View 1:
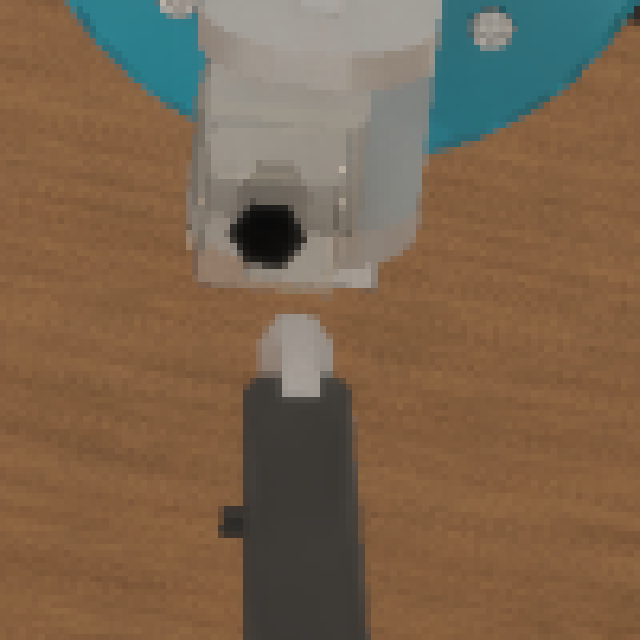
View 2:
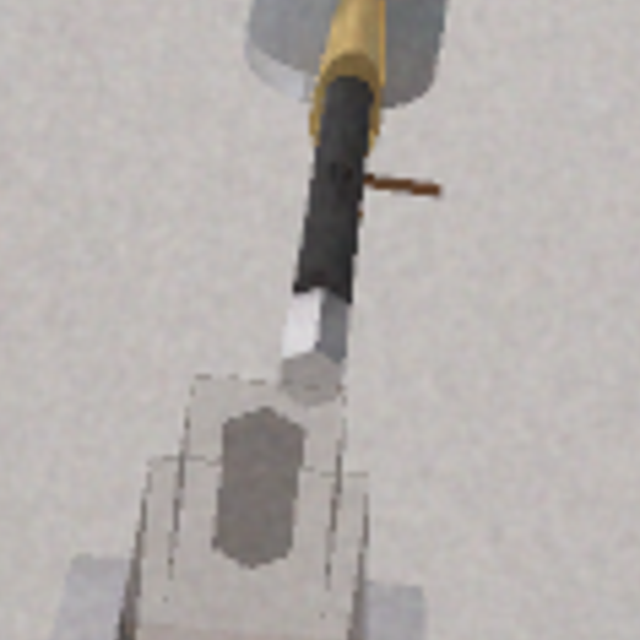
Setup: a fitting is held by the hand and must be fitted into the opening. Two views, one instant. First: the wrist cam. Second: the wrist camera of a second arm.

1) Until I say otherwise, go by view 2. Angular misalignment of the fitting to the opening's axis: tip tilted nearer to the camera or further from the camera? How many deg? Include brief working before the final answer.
Tip at [310, 379]
50 mm back along its center line: [351, 78]
If it were straight, that would be at [338, 34]
The difference has a component of 41.5 px further from the camera
At about 9.99 px/mm, that's 41.5 / 9.99 = 4.2 mm
Its tail end leans asin(4.2 / 50) = 5° that way, so its tip points nearer to the camera
Final answer: 5° nearer

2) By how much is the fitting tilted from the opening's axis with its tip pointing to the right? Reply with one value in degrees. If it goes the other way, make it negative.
-2

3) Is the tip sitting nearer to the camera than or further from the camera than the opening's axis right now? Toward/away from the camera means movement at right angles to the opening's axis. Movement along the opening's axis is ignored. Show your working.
View 2: tip at [310, 379], opening at [263, 444]
View 1: tip at [295, 340], opening at [267, 236]
Let g be the gap along the axis, d the offset away from view 2's camera, and s the offset to the right in view 2
s ≈ 2.6 mm
In view 2 it looks 4.5 mm out along the axis: 0.62 g - 0.78 d + 0.01 s = 4.5
In view 1 it looks 3.2 mm across the axis (right is positive): 1.0 d + 0.07 s = 3.2
Solving: g = 11.0 mm, d = 3.0 mm
Final answer: further

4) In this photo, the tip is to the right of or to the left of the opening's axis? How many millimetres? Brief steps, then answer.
Tip at [310, 379], opening at [263, 444]
Gap along the axis ≈ 11.0 mm
Pushed straight in, it lands at [301, 486]
Its miss has a component of 42.2 px to the right
Scale that way ≈ 16.2 px/mm
Offset = 42.2 / 16.2 = 2.6 mm
Final answer: 2.6 mm right
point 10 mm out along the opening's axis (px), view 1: [256, 296]
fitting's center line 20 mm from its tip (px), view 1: [301, 497]
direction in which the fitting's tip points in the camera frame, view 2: [-0.03, 0.35, -0.94]
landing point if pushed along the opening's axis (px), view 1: [304, 272]

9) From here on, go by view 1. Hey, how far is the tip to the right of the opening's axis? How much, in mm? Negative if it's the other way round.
+3.1
